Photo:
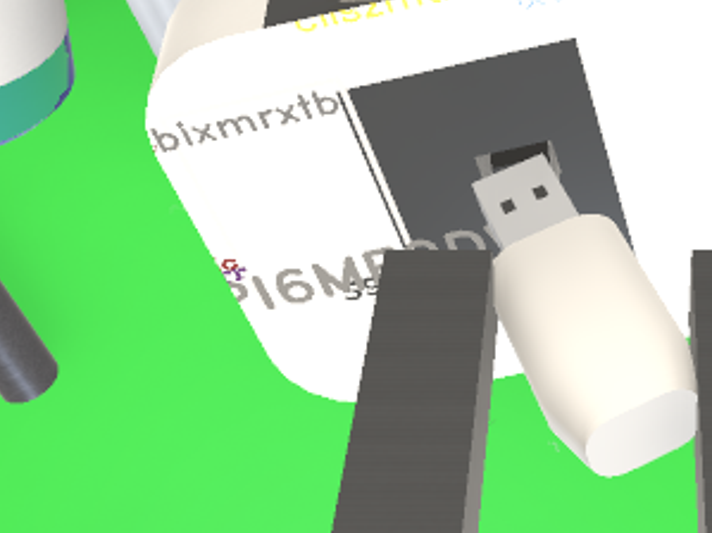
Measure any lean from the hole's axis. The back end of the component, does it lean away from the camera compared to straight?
No
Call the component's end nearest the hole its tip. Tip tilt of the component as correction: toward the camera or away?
As correction, the tip should be tilted 3° toward the camera.
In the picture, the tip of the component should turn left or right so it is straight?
right
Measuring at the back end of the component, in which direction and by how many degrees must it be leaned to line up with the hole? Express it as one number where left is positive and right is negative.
+16°
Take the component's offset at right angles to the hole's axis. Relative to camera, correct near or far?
Far
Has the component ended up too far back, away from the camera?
No
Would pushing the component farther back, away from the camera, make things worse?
No
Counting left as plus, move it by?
-0.8 mm
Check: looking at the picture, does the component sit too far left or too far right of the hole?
Too far left
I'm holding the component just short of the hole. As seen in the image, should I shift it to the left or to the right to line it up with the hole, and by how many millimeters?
To the right, 0.8 mm
